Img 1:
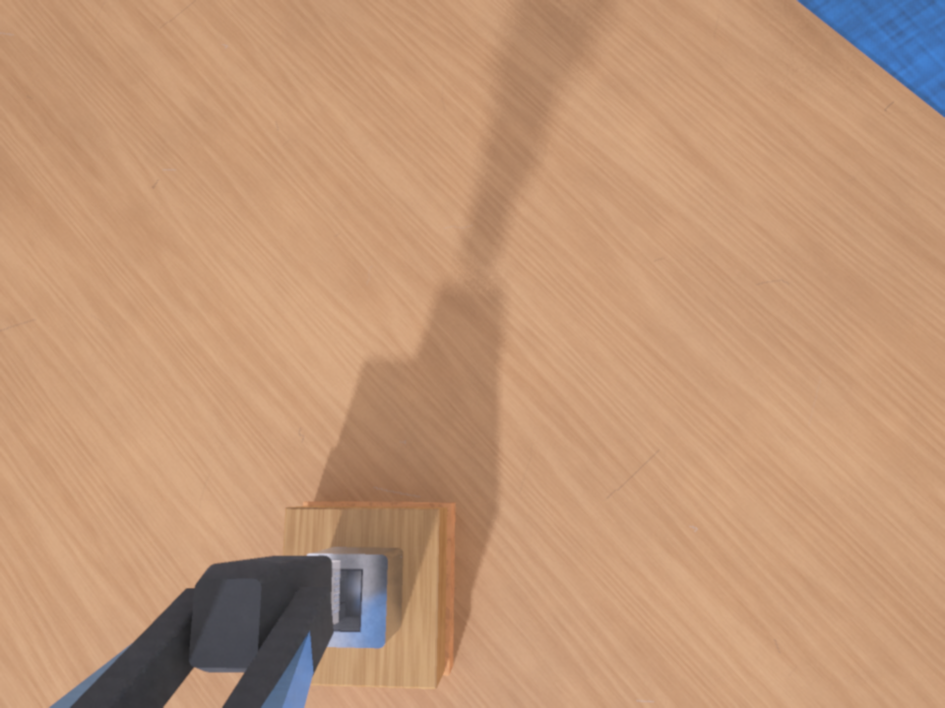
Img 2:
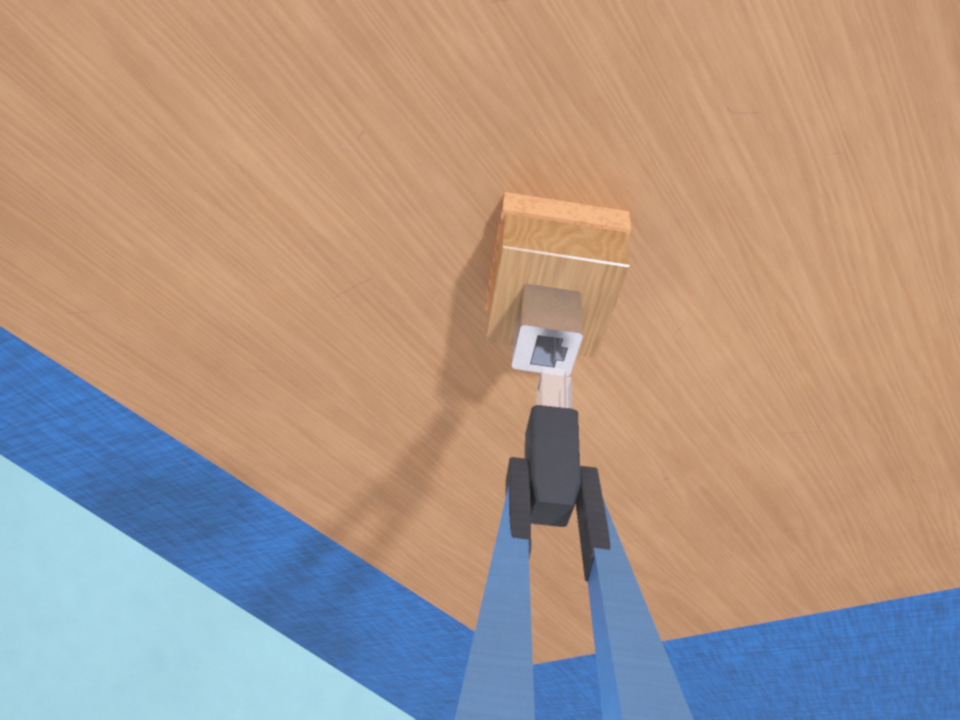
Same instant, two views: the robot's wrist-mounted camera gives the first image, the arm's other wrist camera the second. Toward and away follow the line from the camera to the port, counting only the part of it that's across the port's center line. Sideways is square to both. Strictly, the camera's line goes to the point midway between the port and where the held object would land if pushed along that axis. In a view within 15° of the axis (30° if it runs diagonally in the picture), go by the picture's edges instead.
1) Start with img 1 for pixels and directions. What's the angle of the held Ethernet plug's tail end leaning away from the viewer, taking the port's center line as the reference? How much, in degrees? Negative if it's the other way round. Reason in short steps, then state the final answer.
Tip at (323, 591)
30 mm back along its center line: (264, 610)
If it were straight, that would be at (268, 617)
The difference has a component of 1.0 px away from the viewer
At about 6.45 px/mm, that's 1.0 / 6.45 = 0.2 mm
Its tail end leans asin(0.2 / 30) = 0° that way
Answer: 0

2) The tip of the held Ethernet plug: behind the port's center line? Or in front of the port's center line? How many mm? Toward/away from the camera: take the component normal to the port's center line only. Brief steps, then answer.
Img 1: tip at (323, 591), port at (344, 600)
Img 2: tip at (550, 380), port at (546, 351)
Let g be the gap along the axis, d the offset away from img 1's camera, and s the offset downward in img 1
s ≈ -3.5 mm
In img 1 it looks 2.7 mm out along the axis: 0.29 g + 0.96 d + 0.04 s = 2.7
In img 2 it looks 8.2 mm out along the axis: 0.72 g - 0.22 d - 0.66 s = 8.2
Solving: g = 8.3 mm, d = 0.4 mm
Answer: 0.4 mm behind

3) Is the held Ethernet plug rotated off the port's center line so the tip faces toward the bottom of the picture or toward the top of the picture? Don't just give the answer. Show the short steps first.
Tip at (323, 591)
30 mm back along its center line: (264, 610)
If it were straight, that would be at (268, 617)
The difference has a component of 8.8 px toward the top of the picture
At about 6.52 px/mm, that's 8.8 / 6.52 = 1.3 mm
Its tail end leans asin(1.3 / 30) = 2° that way, so its tip points toward the bottom of the picture
Answer: down

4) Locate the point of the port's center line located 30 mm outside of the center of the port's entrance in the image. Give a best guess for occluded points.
(297, 627)

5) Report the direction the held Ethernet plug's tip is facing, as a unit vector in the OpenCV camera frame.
[0.10, 0.24, 0.97]

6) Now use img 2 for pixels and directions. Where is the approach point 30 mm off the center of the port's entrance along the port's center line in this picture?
(544, 432)

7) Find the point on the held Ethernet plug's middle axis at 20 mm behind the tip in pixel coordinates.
(551, 436)

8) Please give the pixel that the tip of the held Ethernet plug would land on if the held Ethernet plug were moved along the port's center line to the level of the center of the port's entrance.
(551, 359)

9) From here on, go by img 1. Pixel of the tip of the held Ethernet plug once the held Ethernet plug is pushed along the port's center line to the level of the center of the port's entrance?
(335, 585)
